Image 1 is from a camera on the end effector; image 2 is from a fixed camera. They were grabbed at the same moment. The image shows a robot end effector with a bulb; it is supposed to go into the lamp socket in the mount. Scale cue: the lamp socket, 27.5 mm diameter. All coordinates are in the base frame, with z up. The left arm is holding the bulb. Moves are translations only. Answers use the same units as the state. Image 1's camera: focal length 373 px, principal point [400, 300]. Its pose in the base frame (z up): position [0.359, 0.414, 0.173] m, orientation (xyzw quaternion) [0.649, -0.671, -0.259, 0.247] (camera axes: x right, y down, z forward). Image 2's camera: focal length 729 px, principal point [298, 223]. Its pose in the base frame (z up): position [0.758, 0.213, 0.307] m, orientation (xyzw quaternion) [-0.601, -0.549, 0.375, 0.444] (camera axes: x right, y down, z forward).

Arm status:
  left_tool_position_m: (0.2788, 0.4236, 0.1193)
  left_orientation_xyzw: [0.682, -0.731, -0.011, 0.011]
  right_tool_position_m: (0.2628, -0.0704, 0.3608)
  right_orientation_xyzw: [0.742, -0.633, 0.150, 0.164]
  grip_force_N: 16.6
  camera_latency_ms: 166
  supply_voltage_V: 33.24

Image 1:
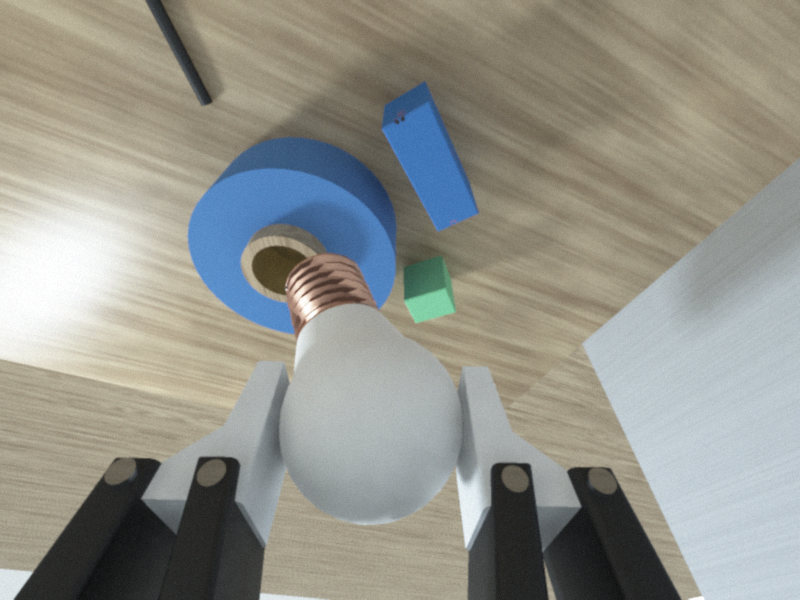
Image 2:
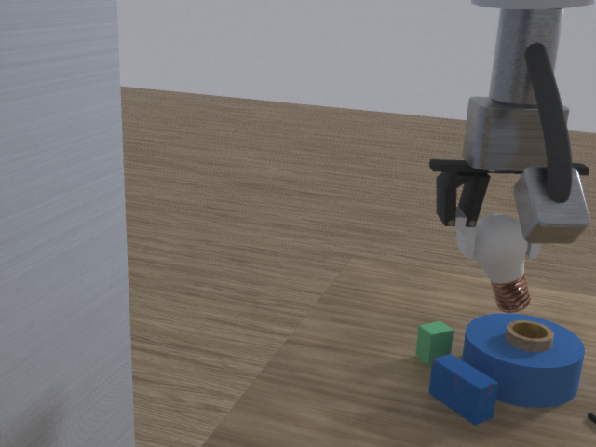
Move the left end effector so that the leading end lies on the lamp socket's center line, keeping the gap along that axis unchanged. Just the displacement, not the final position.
(-0.0197, 0.0260, 0.0000)
